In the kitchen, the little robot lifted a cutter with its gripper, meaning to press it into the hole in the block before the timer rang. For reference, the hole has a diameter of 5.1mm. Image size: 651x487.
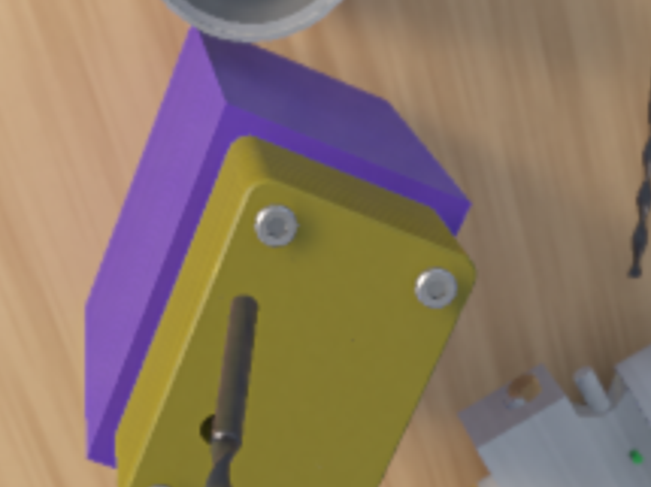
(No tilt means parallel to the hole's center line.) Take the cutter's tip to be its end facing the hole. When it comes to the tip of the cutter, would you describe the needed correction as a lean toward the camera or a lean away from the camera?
Away
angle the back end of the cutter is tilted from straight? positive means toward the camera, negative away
-15°
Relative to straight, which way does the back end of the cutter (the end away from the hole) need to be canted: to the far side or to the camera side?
Camera side
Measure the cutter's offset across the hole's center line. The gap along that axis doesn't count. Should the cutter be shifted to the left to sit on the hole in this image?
Yes
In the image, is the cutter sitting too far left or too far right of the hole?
Right
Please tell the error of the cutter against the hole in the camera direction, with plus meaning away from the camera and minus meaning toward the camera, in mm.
-25 mm
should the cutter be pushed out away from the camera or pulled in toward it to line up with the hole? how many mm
pushed out away from the camera, 25 mm
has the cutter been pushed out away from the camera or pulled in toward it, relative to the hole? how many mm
pulled in toward the camera, 25 mm
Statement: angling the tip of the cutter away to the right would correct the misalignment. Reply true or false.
false
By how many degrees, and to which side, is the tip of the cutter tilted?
13° to the right
